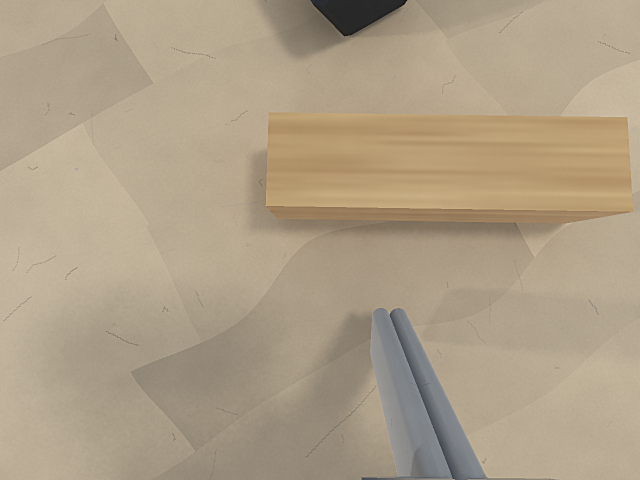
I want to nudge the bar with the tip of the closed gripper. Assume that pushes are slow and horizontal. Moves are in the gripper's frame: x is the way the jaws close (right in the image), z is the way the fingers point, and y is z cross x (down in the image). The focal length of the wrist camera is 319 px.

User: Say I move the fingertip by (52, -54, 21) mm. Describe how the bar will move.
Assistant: It slides, and turns counterclockwise by about 20° (seen from above).

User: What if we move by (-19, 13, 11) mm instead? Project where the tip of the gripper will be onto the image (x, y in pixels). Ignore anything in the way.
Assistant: (335, 343)

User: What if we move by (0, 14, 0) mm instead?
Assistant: (384, 364)
